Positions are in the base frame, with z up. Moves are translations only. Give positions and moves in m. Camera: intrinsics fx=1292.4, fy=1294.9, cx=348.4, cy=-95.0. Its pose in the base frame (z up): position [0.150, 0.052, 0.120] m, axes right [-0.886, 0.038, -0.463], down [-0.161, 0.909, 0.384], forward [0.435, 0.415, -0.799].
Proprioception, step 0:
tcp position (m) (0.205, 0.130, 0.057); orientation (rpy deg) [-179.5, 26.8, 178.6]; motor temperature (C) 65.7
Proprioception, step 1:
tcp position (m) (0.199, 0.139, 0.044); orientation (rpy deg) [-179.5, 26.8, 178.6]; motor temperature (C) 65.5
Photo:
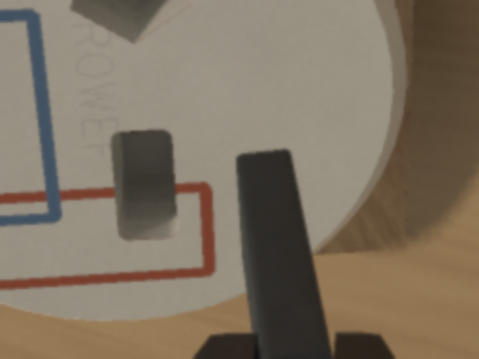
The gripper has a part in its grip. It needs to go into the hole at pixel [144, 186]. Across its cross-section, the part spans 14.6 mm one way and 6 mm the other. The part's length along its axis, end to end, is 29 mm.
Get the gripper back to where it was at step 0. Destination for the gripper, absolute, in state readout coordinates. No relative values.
(0.205, 0.130, 0.057)

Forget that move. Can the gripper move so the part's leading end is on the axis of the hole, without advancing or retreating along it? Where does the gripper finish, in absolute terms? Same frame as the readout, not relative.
(0.211, 0.144, 0.052)
